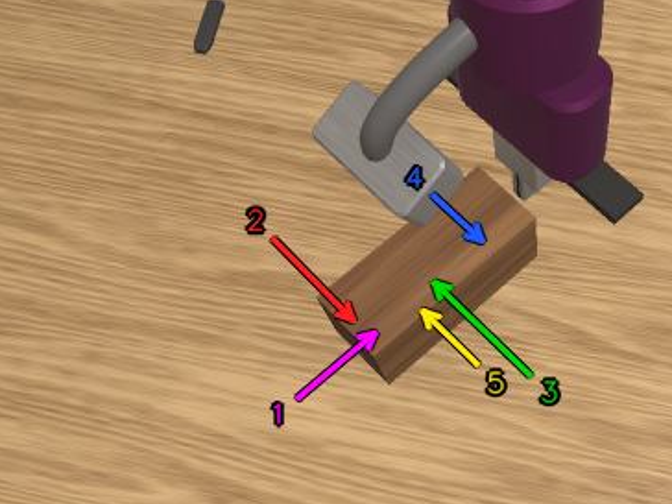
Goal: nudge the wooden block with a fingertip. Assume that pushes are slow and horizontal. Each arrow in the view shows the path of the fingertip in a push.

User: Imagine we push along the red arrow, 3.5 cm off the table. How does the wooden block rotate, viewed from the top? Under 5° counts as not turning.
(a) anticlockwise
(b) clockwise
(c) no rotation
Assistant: a
